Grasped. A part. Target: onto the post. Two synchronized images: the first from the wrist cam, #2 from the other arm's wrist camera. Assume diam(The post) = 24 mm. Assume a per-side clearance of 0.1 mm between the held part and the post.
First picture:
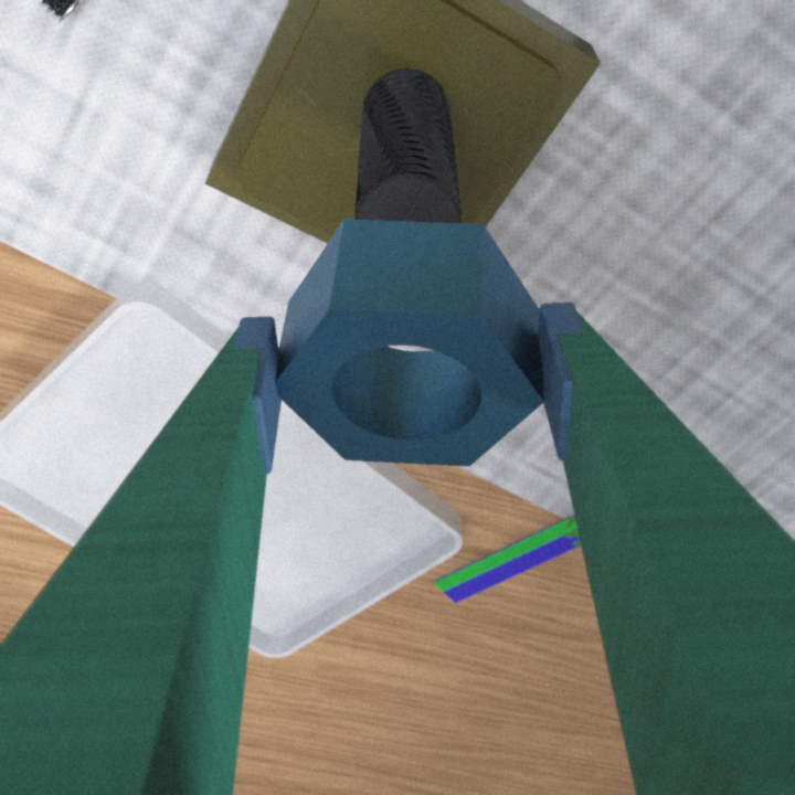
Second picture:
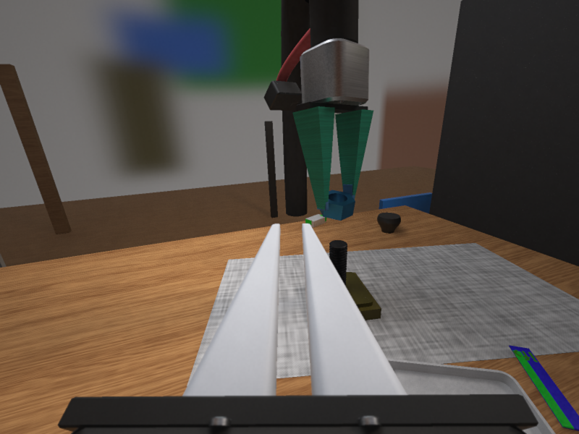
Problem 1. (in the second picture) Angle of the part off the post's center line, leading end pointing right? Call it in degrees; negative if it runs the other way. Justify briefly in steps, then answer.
Leading end at [335, 211]
20 mm back along its center line: [337, 197]
If it were straight, that would be at [335, 196]
The difference has a component of 1.7 px right
At about 0.82 px/mm, that's 1.7 / 0.82 = 2.1 mm
Its rear end leans asin(2.1 / 20) = 6° that way, so its leading end points left
So: -6

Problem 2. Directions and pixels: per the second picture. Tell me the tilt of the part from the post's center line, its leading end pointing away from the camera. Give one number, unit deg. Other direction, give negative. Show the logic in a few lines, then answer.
If it were straight, the part would be seen about 72° from end-on
It's seen about 61° from end-on
Its rear end leans 72 - 61 = 11° closer to the camera, so its leading end points farther from the camera
So: 11

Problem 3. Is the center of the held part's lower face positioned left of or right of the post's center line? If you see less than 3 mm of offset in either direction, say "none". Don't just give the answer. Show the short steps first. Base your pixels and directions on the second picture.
Leading end at [335, 211], post at [338, 243]
Gap along the axis ≈ 42.0 mm
Pushed straight on, it lands at [334, 241]
Its miss has a component of 3.7 px left
Scale that way ≈ 0.77 px/mm
Offset = 3.7 / 0.77 = 4.8 mm
So: left

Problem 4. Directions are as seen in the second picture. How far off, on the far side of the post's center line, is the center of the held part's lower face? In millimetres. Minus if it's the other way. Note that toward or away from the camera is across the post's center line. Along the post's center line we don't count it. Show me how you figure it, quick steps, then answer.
The second picture: leading end at [335, 211], post at [338, 243]
The first picture: leading end at [413, 305], post at [408, 225]
Let g be the gap along the axis, d the offset away from the second picture's camera, and s the offset to the right in the second picture
s ≈ -4.8 mm
In the second picture it looks 40.2 mm out along the axis: 0.91 g + 0.43 d = 40.2
In the first picture it looks 13.9 mm out along the axis: 0.48 g - 0.57 d + 0.66 s = 13.9
Solving: g = 41.7 mm, d = 5.2 mm
So: 5.2
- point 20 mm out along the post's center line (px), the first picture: [408, 274]
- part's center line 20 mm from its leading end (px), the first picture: [406, 393]
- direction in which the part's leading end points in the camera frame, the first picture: [0.07, -0.78, 0.62]
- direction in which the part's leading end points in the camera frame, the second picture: [-0.03, 0.86, 0.52]
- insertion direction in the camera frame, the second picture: [0.04, 0.95, 0.32]
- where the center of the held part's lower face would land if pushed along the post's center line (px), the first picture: [411, 194]

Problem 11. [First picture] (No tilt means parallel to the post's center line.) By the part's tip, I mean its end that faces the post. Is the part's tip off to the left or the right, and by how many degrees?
The right, 4°
